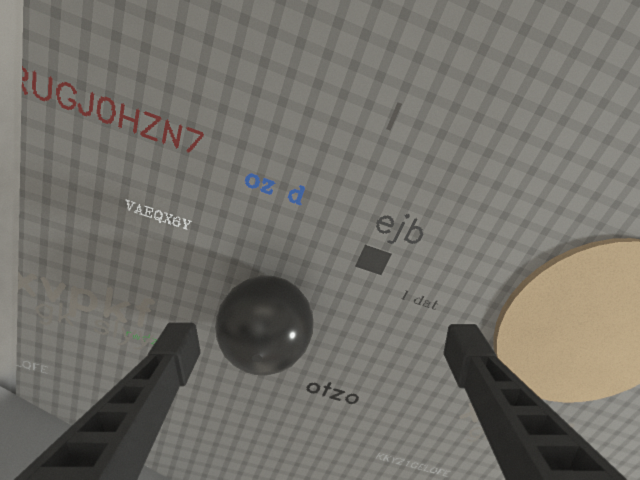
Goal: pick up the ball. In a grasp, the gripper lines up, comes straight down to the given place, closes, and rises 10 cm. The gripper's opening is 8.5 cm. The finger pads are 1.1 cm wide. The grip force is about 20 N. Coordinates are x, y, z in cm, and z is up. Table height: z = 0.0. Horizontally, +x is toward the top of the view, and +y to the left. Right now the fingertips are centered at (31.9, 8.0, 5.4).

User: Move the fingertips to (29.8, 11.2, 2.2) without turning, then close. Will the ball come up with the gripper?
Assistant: Yes

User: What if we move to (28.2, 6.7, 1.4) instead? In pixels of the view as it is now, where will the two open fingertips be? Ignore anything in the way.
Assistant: (262, 343) and (434, 344)
